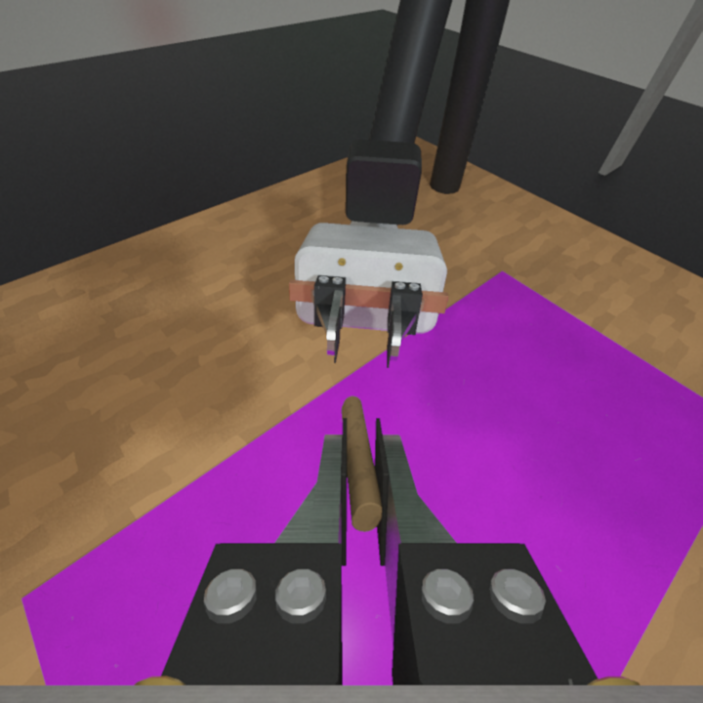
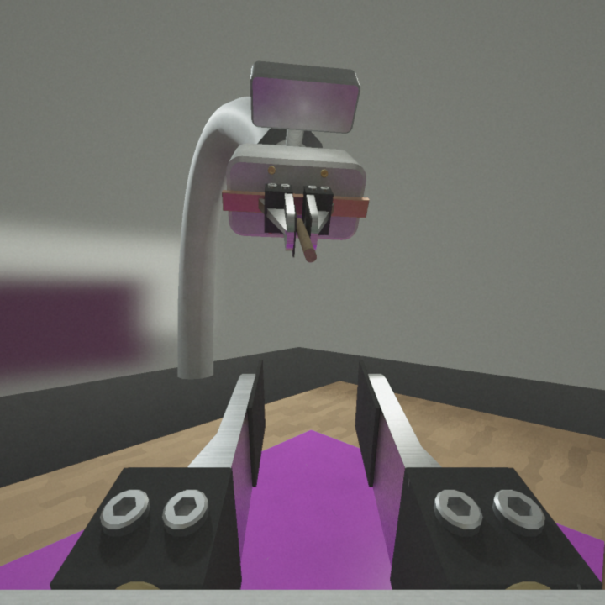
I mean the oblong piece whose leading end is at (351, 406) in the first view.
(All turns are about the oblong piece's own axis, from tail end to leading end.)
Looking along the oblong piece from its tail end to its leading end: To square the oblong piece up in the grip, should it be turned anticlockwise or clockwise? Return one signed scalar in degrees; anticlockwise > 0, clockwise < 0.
22

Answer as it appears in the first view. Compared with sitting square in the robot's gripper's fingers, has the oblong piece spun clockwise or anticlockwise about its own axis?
Clockwise

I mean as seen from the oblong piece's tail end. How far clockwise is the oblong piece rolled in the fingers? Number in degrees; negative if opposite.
22

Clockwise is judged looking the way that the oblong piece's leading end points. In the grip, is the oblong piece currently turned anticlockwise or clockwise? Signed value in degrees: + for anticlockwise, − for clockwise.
-22
